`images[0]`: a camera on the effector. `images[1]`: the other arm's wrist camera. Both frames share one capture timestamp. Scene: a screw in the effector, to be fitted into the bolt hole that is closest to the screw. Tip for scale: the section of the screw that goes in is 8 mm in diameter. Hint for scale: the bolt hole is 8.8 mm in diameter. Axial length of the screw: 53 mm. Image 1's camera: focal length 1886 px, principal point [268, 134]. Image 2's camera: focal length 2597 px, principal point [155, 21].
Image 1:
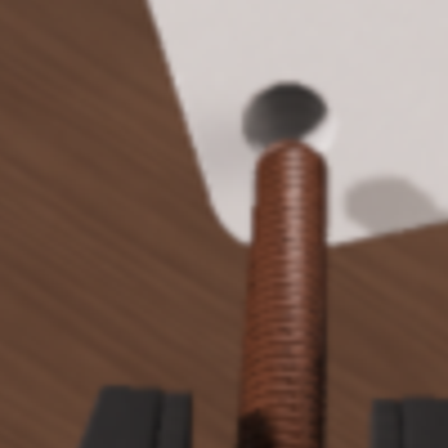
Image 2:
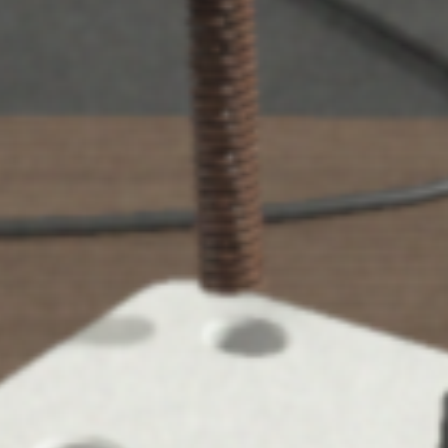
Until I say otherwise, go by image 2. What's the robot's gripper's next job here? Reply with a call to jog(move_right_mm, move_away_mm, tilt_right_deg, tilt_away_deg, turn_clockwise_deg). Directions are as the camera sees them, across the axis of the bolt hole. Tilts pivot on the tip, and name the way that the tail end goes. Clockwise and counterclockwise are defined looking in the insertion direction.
jog(2.2, -1.4, 7, -7, 0)
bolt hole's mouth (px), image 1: [289, 123]
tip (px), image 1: [291, 168]
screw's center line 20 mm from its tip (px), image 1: [286, 299]
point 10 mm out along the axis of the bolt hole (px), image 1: [287, 169]
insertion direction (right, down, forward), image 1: [0.03, -0.47, 0.88]
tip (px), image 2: [231, 286]
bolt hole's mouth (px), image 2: [247, 336]
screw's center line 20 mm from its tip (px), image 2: [224, 115]
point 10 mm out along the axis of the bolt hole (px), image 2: [253, 255]
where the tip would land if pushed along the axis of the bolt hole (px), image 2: [228, 329]
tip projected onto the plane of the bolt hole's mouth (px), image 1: [292, 144]
